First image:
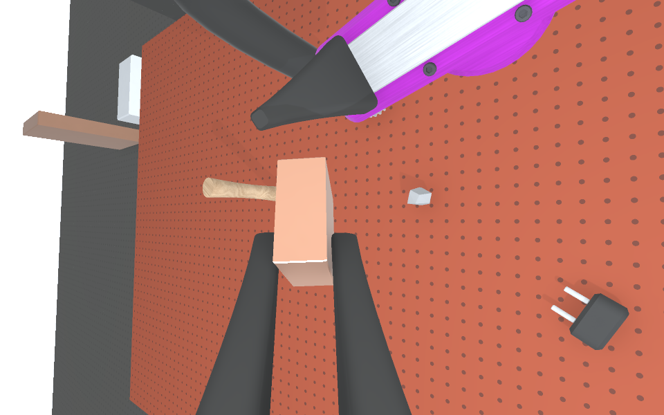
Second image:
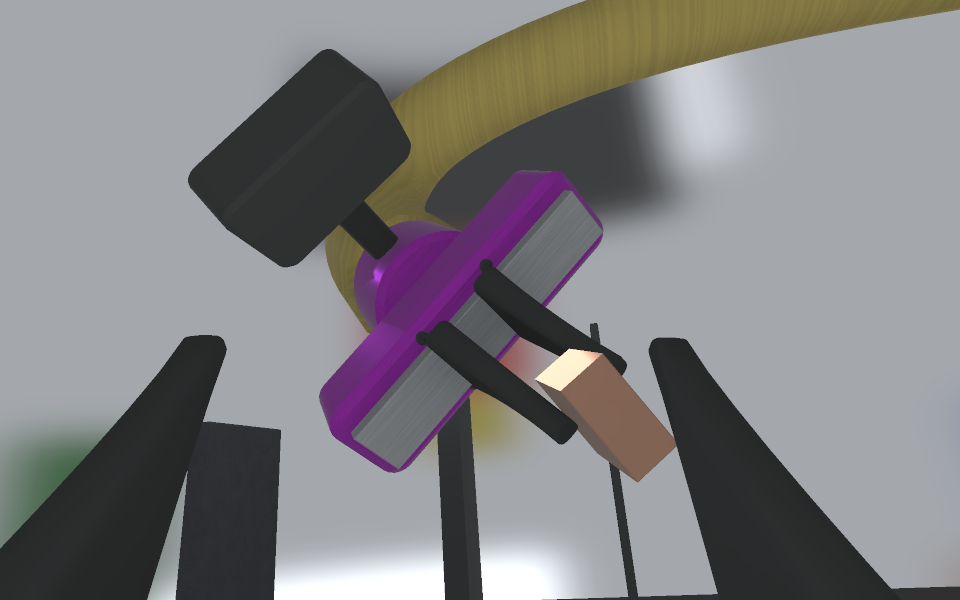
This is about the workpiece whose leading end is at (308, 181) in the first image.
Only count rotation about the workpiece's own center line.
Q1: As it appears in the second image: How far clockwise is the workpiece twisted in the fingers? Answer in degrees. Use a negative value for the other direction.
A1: 8.4

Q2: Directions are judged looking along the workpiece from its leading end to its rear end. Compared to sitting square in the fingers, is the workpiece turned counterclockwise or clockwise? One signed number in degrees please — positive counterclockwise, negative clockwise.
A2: -8.4

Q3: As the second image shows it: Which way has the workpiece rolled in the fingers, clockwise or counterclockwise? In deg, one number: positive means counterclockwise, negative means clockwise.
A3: -8.4

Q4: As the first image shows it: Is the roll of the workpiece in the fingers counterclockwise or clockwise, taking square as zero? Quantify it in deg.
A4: Counterclockwise, 8.4 deg
